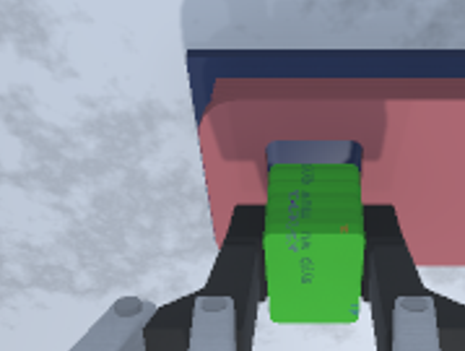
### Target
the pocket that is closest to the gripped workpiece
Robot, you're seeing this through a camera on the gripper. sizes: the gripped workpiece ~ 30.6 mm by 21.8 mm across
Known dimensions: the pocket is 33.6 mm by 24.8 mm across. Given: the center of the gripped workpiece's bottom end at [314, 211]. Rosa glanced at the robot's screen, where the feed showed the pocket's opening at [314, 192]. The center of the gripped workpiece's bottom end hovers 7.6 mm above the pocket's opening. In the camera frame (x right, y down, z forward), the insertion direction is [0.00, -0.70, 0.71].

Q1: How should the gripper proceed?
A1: It's lined up and straight, so push it straight in.

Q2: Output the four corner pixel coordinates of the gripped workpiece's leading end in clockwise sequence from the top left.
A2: [269, 163], [359, 163], [353, 253], [274, 253]

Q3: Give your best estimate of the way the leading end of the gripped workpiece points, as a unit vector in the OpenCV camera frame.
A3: [0.00, -0.70, 0.71]

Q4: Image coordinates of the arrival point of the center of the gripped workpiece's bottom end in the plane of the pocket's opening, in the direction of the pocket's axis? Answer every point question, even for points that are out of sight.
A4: [314, 192]

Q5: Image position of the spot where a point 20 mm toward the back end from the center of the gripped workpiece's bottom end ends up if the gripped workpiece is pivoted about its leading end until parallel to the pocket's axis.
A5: [314, 267]

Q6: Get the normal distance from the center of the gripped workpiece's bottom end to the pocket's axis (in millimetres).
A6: 0.0 mm
